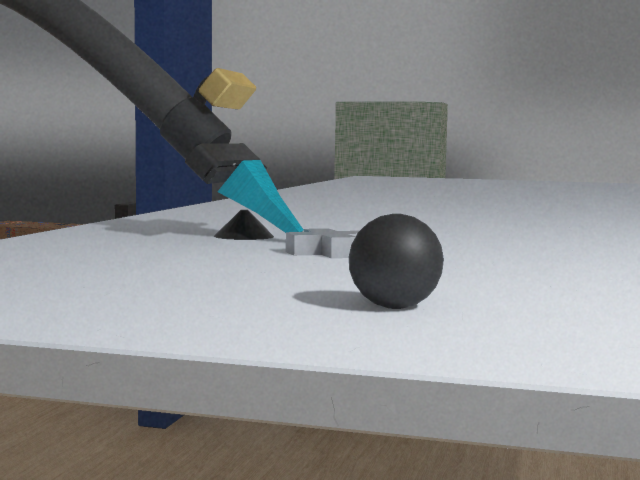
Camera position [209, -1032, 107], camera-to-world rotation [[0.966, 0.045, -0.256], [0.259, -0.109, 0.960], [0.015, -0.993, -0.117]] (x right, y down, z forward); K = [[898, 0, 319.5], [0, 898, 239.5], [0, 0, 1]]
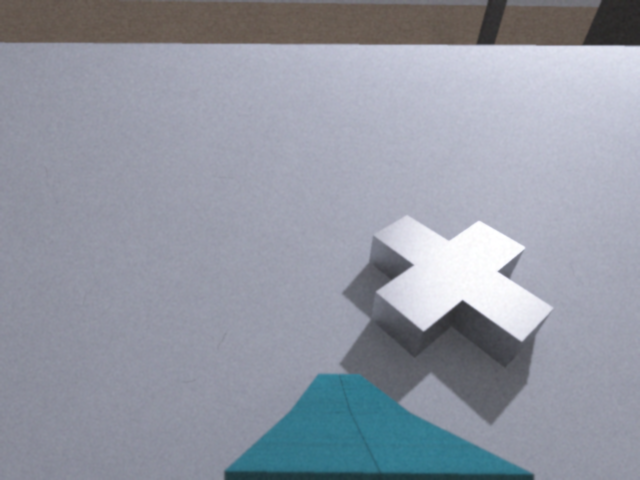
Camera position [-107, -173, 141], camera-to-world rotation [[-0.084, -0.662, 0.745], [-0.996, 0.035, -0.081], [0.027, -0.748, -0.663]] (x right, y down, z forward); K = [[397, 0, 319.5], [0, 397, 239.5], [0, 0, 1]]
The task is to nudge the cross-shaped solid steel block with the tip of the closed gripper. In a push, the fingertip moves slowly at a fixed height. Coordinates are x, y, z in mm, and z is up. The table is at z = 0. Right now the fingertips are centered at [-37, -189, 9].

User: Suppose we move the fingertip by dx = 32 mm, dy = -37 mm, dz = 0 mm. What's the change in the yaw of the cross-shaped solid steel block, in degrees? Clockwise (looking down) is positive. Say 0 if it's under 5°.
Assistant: 0

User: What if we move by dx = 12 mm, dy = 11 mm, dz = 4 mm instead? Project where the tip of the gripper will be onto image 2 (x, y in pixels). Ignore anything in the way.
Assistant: [304, 351]

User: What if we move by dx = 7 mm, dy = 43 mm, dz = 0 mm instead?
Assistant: [217, 374]

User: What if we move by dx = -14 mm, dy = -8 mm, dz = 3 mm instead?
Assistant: [368, 419]

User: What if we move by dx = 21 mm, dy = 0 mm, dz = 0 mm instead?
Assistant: [332, 336]

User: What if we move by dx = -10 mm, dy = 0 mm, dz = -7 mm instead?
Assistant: [340, 422]

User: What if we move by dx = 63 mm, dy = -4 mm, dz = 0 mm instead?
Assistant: [330, 260]
